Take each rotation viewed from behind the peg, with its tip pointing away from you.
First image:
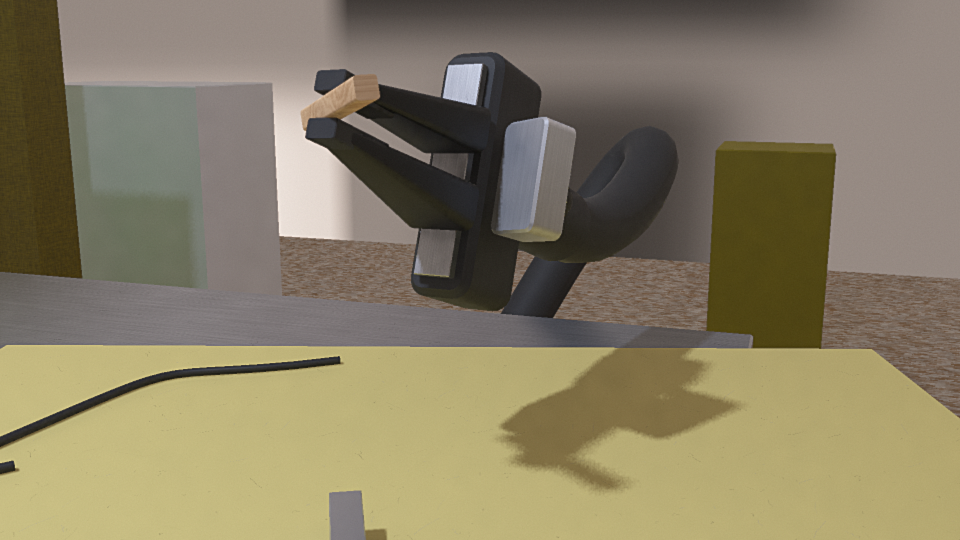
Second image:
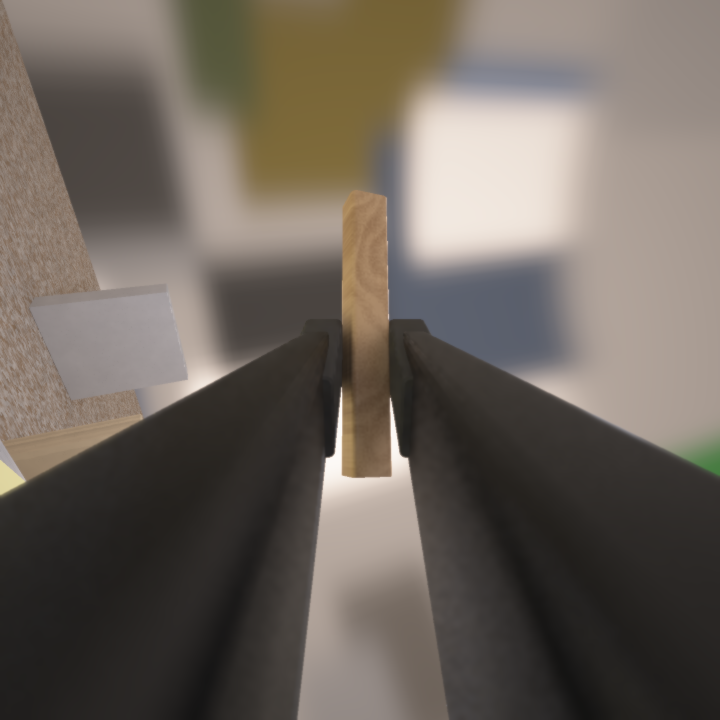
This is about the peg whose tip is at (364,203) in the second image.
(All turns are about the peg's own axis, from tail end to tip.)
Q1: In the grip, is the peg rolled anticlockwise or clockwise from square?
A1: clockwise
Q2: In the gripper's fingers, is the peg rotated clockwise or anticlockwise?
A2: clockwise
